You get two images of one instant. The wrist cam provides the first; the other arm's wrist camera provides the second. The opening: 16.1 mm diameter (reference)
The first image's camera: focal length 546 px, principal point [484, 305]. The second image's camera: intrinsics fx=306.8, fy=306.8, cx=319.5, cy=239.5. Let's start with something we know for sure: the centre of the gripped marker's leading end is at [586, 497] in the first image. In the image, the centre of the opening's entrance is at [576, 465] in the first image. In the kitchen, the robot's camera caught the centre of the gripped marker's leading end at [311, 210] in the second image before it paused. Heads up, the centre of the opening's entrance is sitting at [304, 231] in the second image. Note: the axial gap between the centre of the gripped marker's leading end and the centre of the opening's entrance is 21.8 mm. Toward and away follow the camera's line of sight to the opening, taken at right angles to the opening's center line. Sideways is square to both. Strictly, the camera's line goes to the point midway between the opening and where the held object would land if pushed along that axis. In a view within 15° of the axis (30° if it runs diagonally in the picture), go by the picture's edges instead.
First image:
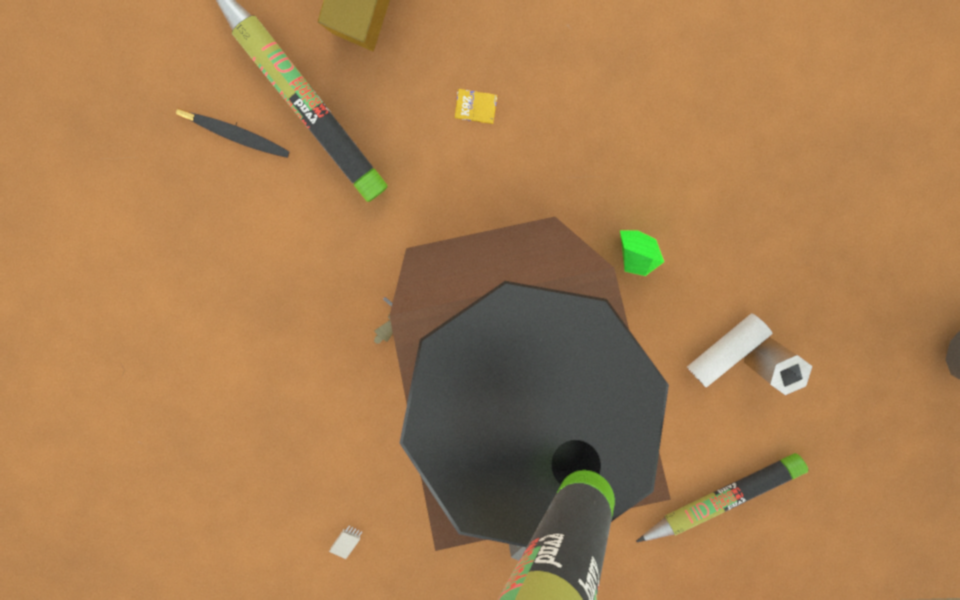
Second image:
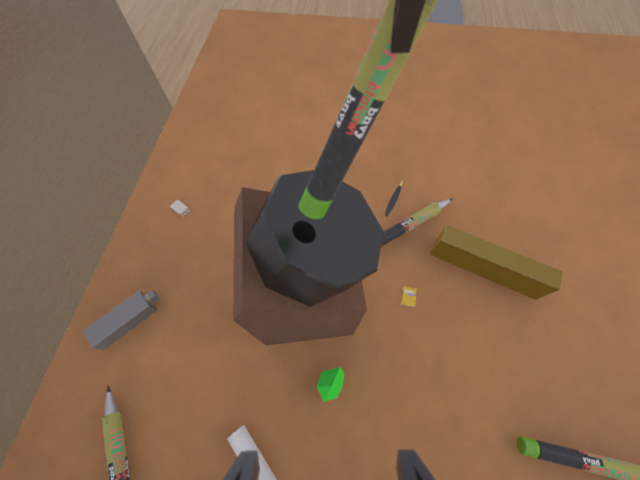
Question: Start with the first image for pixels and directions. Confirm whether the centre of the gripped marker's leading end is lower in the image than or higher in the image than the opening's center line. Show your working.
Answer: Leading end at [586, 497], opening at [576, 465]
Gap along the axis ≈ 21.8 mm
Pushed straight in, it lands at [575, 481]
Its miss has a component of 16.4 px toward the bottom of the picture
Scale that way ≈ 3.18 px/mm
Offset = 16.4 / 3.18 = 5.2 mm
Answer: lower
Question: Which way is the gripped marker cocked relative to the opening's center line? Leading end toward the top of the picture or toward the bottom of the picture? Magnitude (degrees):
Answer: 4° up
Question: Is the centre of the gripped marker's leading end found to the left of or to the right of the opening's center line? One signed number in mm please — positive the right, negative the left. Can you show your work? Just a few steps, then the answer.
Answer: Leading end at [586, 497], opening at [576, 465]
Gap along the axis ≈ 21.8 mm
Pushed straight in, it lands at [575, 481]
Its miss has a component of 1.1 px to the left
Scale that way ≈ 3.1 px/mm
Offset = 1.1 / 3.1 = 0.4 mm
Answer: -0.4
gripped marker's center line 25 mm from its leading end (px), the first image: [575, 528]
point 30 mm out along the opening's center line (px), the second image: [325, 206]
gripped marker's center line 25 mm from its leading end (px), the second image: [328, 174]
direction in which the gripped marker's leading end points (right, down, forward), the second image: [-0.37, 0.67, 0.64]
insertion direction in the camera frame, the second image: [-0.43, 0.44, 0.79]
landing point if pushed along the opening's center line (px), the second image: [296, 228]
